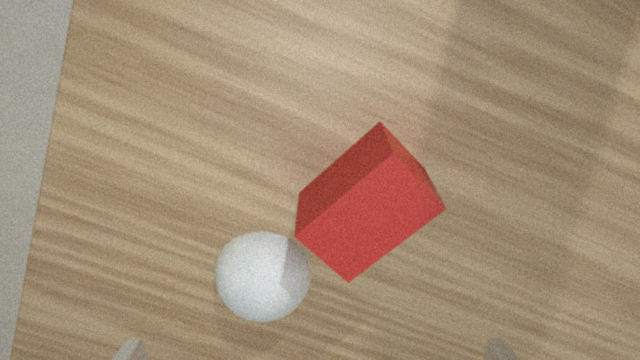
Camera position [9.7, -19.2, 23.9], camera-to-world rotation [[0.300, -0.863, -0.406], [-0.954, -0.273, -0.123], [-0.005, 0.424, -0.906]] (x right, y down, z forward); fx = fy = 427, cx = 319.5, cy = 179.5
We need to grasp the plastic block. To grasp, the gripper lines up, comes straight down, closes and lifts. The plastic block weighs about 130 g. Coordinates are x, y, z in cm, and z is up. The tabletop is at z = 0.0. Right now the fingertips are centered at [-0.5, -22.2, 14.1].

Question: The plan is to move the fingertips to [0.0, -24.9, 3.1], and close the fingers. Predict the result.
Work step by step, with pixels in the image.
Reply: Open fingertips: [272, 200] and [463, 199]
Their height above the table: 3.1 cm
Way in: clear.
The fingers overlap it by 2.0 cm from their tips.
Width at the pads: 7.3 cm
Once gripped, the pads press on it about 5° from head-on.
Weight: about 130 g
Center of mass: [364, 199], 0.4 cm horizontally from the middle of where it's gripped
The pads can hold that.
Answer: It's held firmly, and lifts cleanly.
